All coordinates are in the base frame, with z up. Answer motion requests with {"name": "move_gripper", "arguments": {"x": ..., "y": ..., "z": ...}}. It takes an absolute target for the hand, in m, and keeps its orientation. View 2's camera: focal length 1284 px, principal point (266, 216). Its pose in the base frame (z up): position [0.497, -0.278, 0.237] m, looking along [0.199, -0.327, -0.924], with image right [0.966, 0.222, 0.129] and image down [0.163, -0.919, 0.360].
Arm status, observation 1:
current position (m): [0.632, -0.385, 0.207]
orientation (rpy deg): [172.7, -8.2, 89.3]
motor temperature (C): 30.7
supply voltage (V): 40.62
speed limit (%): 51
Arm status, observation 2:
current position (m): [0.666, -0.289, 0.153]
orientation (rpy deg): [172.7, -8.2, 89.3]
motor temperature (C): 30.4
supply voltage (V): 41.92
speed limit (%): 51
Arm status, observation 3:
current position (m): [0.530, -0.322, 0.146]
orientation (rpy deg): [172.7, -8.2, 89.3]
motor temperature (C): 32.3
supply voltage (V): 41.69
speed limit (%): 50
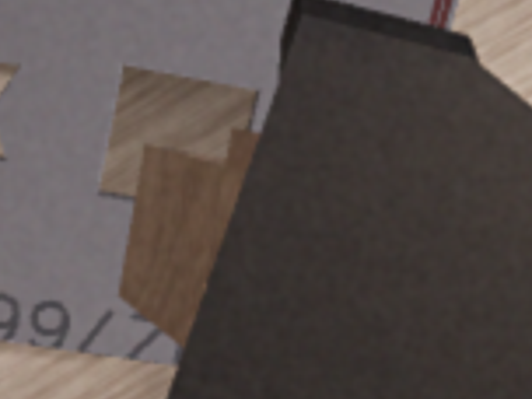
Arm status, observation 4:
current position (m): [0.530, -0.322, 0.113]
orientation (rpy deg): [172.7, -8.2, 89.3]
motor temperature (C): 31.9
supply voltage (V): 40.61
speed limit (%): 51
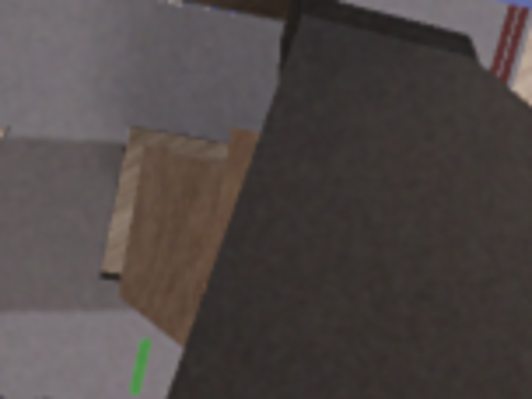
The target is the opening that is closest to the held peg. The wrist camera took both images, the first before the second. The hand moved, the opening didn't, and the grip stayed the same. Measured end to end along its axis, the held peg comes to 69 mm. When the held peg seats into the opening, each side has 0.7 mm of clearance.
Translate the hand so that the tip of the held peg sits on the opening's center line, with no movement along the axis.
{"name": "move_gripper", "arguments": {"x": 0.529, "y": -0.322, "z": 0.113}}

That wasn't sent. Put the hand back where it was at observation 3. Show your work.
Now at [0.530, -0.322, 0.113]
Move by [0.000, 0.000, 0.033]
x: 0.530 + 0.000 = 0.530
y: -0.322 + 0.000 = -0.322
z: 0.113 + 0.033 = 0.146
Answer: {"name": "move_gripper", "arguments": {"x": 0.530, "y": -0.322, "z": 0.146}}
